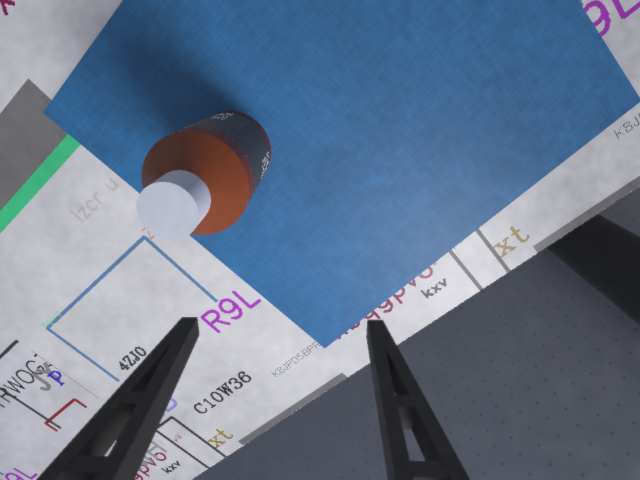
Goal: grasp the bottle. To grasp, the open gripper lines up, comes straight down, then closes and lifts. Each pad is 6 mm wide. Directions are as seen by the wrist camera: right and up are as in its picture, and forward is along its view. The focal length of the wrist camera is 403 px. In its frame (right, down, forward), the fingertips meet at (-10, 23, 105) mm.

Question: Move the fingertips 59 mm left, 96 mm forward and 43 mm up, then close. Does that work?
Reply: Yes
